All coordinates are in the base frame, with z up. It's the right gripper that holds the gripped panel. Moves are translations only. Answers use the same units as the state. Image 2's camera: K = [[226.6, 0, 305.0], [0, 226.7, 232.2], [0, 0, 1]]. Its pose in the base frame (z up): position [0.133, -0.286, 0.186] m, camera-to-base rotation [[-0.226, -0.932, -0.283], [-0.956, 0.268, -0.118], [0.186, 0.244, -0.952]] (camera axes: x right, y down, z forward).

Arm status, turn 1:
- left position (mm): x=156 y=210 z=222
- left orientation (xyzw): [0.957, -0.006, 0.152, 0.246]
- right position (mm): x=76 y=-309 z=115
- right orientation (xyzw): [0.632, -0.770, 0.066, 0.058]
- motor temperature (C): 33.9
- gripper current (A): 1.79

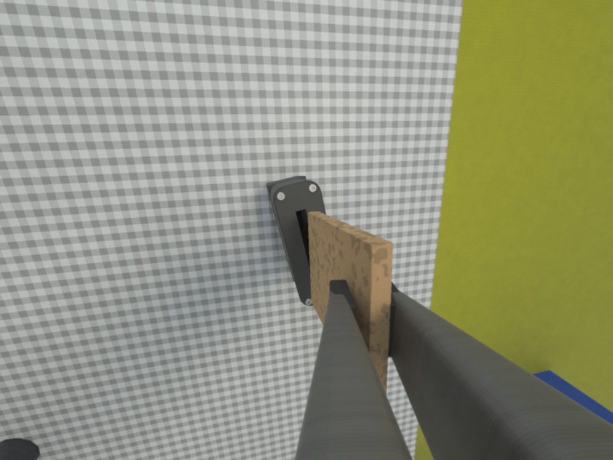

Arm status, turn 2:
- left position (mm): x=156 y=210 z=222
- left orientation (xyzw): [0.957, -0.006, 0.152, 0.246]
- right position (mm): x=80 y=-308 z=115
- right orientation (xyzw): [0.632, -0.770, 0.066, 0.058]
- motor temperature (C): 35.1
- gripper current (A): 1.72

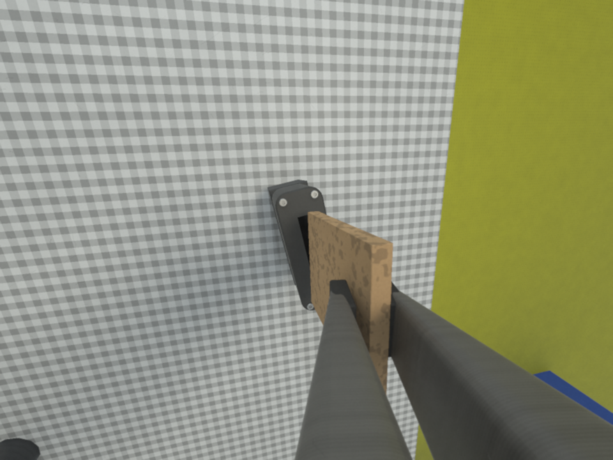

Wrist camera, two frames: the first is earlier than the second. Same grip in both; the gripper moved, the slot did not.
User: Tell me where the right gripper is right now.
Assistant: x=80 y=-308 z=115
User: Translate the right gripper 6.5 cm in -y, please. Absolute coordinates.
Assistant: x=80 y=-373 z=115
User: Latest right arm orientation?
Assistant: [0.632, -0.770, 0.066, 0.058]
